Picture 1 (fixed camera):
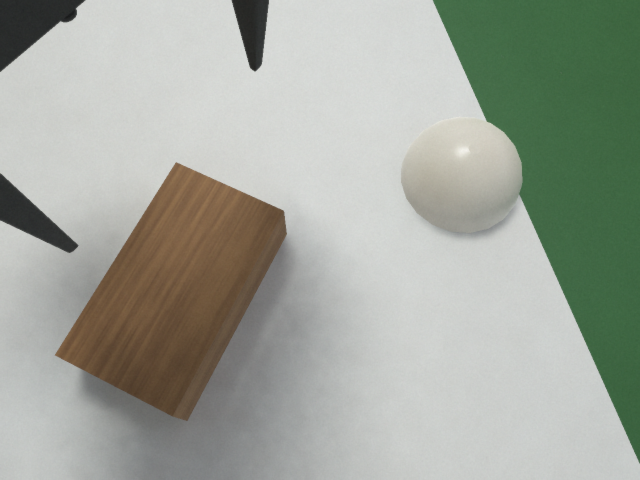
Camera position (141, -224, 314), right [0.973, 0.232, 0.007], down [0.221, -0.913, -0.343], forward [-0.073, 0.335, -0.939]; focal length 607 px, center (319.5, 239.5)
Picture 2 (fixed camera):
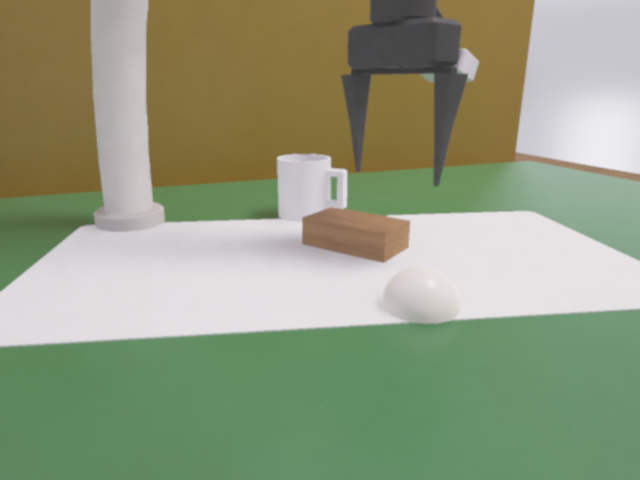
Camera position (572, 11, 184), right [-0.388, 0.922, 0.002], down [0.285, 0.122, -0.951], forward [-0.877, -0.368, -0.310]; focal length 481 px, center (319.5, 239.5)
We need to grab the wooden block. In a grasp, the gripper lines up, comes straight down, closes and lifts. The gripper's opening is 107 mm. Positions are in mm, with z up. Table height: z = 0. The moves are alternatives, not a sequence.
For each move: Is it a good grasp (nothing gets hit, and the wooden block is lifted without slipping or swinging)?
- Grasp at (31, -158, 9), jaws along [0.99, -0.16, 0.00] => No.
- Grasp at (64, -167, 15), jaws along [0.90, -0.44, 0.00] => Yes.
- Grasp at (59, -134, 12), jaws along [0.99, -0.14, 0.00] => Yes.
